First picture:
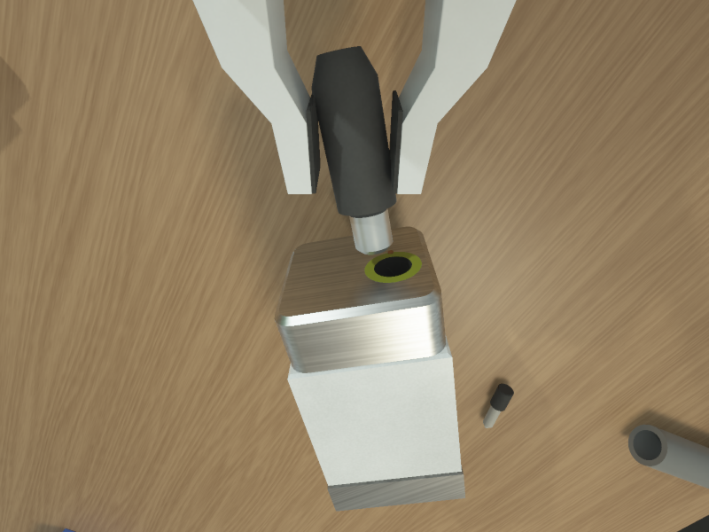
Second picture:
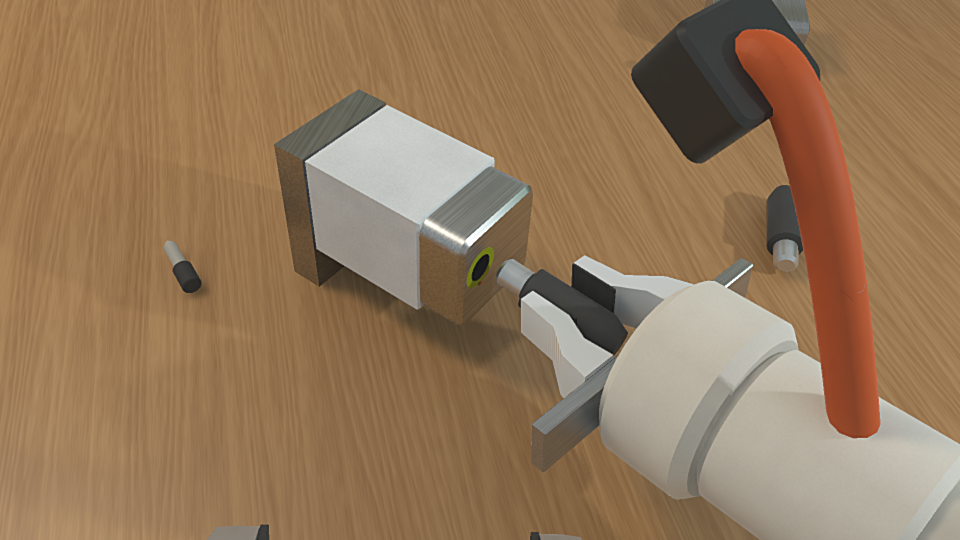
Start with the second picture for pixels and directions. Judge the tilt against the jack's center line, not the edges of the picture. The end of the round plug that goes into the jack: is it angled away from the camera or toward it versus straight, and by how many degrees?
Toward the camera, 5°

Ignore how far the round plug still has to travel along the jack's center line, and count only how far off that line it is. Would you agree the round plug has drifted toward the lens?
No

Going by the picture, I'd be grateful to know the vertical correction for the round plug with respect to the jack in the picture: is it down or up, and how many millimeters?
Down, 3.5 mm

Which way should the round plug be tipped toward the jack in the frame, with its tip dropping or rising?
dropping
